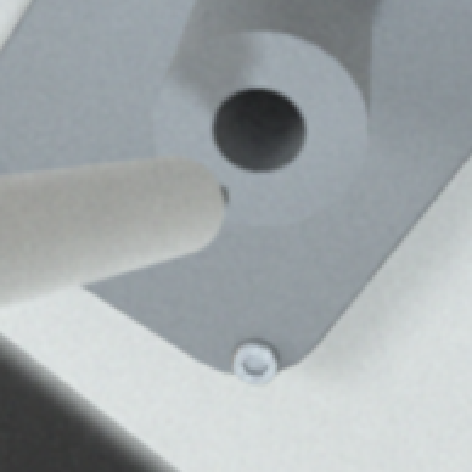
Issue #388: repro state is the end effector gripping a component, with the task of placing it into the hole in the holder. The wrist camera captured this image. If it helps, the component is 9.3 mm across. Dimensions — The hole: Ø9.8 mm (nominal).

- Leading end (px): (227, 194)
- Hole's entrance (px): (258, 130)
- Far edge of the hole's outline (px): (249, 171)
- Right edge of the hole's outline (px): (305, 140)
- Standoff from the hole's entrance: 11.4 mm
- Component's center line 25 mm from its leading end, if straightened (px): (203, 293)
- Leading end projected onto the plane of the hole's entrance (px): (235, 157)

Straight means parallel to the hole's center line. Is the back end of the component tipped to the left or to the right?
left

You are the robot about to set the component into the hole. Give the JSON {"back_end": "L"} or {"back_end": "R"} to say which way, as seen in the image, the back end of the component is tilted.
{"back_end": "L"}

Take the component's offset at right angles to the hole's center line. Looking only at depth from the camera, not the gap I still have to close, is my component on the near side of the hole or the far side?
It's on the far side.

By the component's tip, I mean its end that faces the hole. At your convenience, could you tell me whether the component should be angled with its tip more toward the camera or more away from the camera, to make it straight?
Toward

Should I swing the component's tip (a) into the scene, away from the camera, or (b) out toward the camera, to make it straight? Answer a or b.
b
